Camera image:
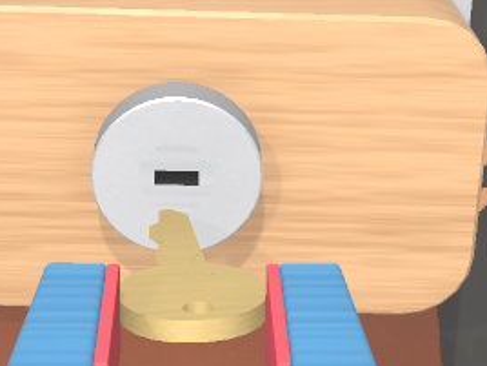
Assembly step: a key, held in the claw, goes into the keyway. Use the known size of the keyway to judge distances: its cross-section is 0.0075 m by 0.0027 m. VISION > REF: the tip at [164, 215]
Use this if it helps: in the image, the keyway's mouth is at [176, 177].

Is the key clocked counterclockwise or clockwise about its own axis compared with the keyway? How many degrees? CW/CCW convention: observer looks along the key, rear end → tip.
counterclockwise, 1°
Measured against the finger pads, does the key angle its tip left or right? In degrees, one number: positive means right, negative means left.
-7
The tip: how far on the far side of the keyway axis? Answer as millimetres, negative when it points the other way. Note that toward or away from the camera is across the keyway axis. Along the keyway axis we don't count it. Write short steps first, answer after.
Tip at [164, 215], keyway at [176, 177]
Gap along the axis ≈ 7.2 mm
Pushed straight in, it lands at [166, 194]
Its miss has a component of 16.9 px away from the camera
Scale that way ≈ 5.36 px/mm
Offset = 16.9 / 5.36 = 3.2 mm
Answer: 3.2
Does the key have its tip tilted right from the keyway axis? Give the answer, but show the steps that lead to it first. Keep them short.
Tip at [164, 215]
30 mm back along its center line: [186, 283]
If it were straight, that would be at [159, 321]
The difference has a component of 26.0 px right
At about 7.21 px/mm, that's 26.0 / 7.21 = 3.6 mm
Its rear end leans asin(3.6 / 30) = 7° that way, so its tip points left
Answer: no
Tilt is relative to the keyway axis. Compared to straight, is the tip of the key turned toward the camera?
No
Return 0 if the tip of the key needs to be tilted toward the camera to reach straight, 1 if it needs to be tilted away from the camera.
0
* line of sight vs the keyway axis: 27°
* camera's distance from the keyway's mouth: 20.2 cm
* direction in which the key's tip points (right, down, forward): [-0.15, -0.11, 0.98]
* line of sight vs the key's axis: 19°
